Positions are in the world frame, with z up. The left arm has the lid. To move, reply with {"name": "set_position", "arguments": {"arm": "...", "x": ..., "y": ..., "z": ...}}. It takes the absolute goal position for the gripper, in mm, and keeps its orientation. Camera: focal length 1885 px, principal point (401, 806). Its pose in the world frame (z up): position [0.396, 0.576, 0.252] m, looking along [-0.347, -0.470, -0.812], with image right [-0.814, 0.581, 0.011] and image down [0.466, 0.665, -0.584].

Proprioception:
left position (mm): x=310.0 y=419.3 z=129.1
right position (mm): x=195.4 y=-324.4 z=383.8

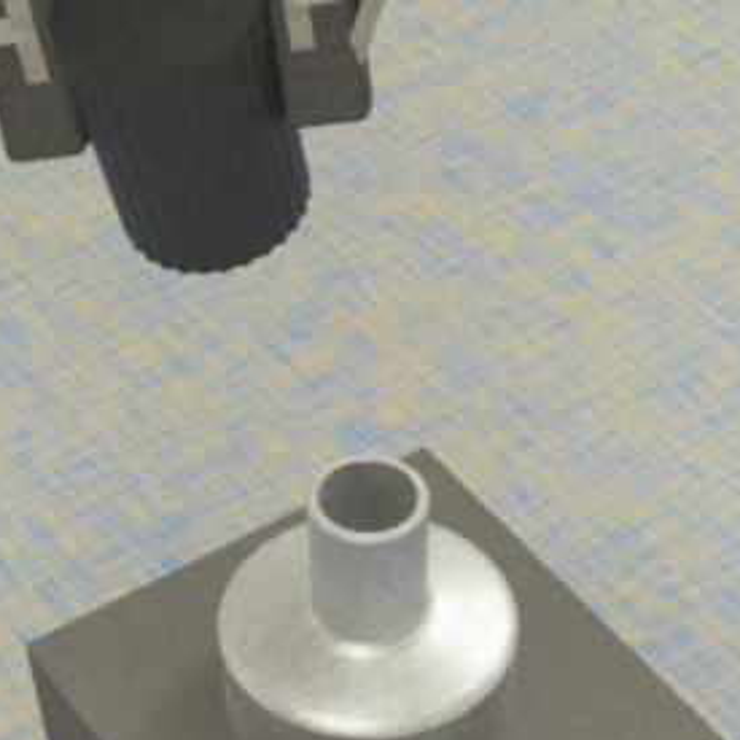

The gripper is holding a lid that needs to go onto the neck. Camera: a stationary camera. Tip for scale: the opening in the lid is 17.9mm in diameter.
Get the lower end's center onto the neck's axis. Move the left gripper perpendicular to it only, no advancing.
{"name": "set_position", "arguments": {"arm": "left", "x": 297.9, "y": 431.9, "z": 129.1}}
